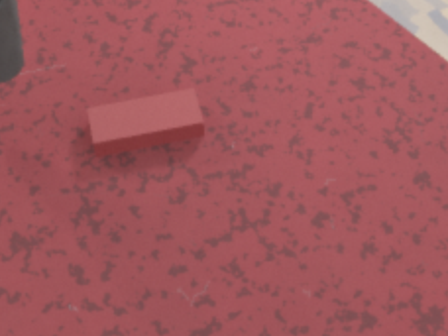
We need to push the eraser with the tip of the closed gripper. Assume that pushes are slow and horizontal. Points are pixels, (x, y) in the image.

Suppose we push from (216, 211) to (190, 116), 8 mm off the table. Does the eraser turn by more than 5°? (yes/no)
yes
